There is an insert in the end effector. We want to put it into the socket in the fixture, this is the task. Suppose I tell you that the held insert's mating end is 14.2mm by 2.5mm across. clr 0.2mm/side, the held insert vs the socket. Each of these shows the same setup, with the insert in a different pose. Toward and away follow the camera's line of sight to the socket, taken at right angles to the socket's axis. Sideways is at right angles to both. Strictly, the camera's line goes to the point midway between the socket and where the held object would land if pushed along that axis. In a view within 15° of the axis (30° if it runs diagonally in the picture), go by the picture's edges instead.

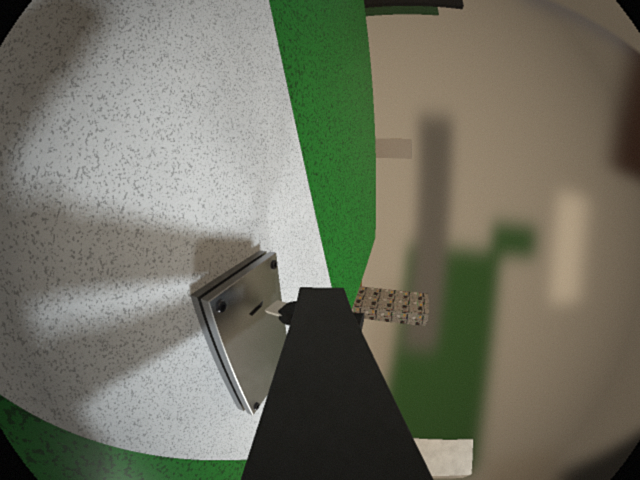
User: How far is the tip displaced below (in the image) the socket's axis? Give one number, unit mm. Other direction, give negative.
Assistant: -3.0

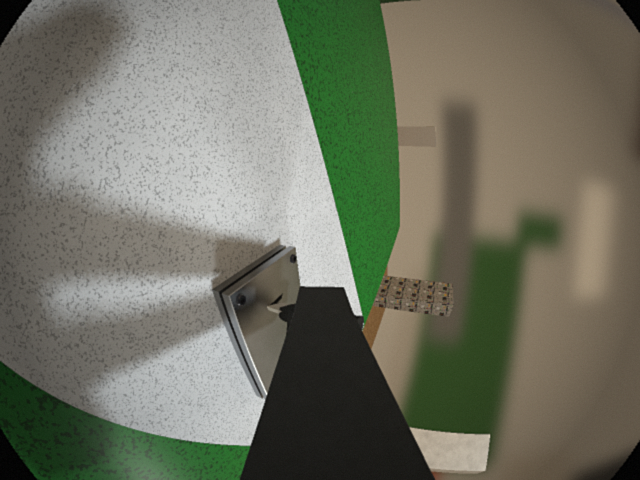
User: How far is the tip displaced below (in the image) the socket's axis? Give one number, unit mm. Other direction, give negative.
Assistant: 3.2
